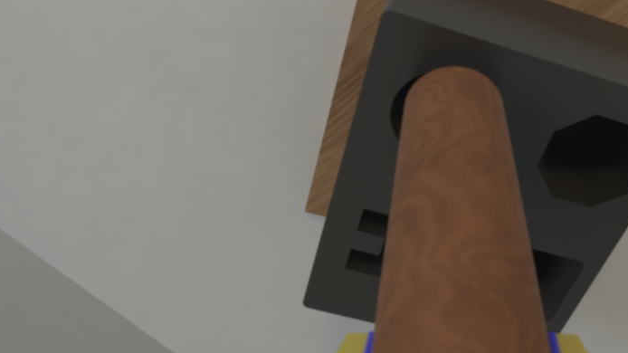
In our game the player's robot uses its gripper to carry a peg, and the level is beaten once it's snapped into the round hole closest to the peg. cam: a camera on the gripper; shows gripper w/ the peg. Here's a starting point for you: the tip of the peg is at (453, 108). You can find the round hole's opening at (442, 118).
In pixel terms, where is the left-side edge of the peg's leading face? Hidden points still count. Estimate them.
(411, 107)

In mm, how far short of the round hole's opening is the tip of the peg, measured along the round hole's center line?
7.2 mm

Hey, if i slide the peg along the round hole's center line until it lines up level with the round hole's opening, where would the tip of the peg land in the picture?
(454, 97)

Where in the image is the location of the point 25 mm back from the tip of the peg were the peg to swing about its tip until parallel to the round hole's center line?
(452, 155)

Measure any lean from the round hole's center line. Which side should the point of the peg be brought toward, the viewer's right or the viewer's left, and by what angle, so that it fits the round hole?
The viewer's right, 2°

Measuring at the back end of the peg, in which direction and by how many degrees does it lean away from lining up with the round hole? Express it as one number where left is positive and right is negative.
-2°

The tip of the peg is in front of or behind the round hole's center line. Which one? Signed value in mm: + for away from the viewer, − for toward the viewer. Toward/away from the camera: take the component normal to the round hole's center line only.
-7.6

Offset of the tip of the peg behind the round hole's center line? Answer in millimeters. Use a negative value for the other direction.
-7.6

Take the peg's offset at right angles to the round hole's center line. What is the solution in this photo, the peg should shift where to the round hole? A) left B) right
A
